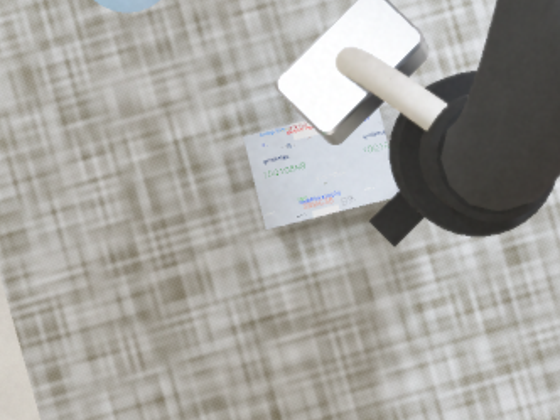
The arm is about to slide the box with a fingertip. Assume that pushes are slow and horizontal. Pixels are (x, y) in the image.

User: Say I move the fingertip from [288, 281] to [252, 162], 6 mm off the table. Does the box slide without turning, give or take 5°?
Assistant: No

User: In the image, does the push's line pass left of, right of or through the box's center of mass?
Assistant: Left of it

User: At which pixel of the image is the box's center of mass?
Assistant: [323, 167]

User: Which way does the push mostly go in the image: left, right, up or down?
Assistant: up
